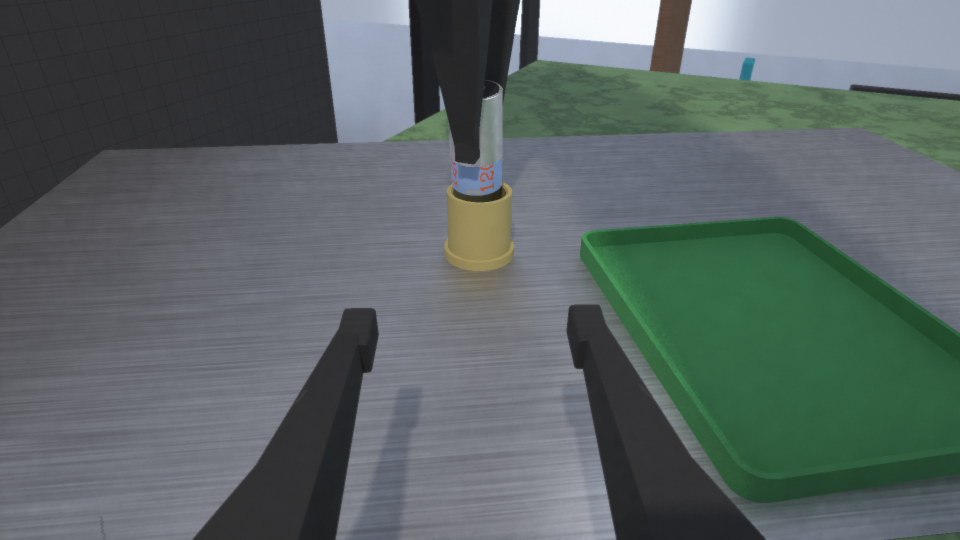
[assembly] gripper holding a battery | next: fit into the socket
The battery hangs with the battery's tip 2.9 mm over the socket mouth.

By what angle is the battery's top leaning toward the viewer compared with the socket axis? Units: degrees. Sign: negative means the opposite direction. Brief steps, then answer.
If it were straight, the battery would be seen about 68° from end-on
It's seen about 60° from end-on
Its top leans 68 - 60 = 8° toward the viewer, so its tip points away from the viewer
So: +8
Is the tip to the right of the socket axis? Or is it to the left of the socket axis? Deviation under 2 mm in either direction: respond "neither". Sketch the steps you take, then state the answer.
Tip at [477, 183], socket at [479, 190]
Gap along the axis ≈ 2.9 mm
Pushed straight in, it lands at [477, 188]
Its miss has a component of 2.4 px to the left
Scale that way ≈ 1.93 px/mm
Offset = 2.4 / 1.93 = 1.2 mm
So: neither
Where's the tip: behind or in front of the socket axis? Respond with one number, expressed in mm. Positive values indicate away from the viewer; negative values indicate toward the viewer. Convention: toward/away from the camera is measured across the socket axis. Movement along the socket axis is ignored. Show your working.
Tip at [477, 183], socket at [479, 190]
Gap along the axis ≈ 2.9 mm
Pushed straight in, it lands at [477, 188]
Its miss has a component of 2.2 px away from the viewer
Scale that way ≈ 0.76 px/mm
Offset = 2.2 / 0.76 = 2.9 mm
So: +2.9
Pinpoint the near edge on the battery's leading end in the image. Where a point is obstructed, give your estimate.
[477, 196]
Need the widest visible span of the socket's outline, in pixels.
53
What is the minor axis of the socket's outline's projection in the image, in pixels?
21
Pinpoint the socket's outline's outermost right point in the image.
[506, 190]
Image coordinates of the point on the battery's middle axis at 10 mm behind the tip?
[476, 165]
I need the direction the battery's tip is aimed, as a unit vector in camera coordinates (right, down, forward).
[0.02, 0.78, 0.63]
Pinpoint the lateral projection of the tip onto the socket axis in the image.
[479, 185]
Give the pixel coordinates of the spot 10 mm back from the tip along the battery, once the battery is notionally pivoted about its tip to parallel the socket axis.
[477, 164]
